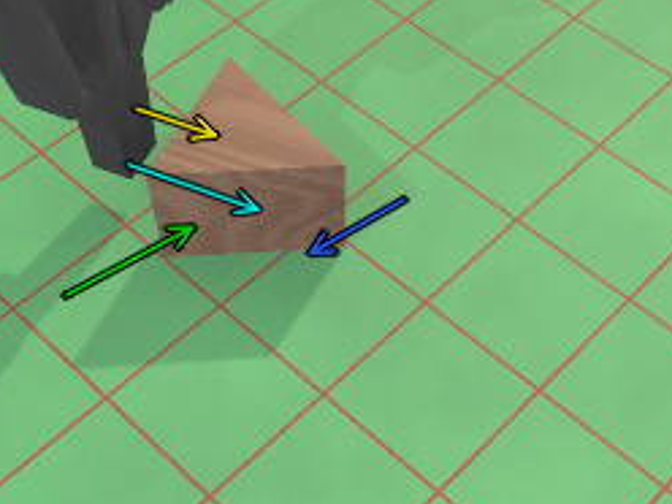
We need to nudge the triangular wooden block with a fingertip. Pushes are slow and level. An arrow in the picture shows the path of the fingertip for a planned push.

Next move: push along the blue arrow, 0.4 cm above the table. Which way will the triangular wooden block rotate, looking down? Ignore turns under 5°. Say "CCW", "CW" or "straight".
CW
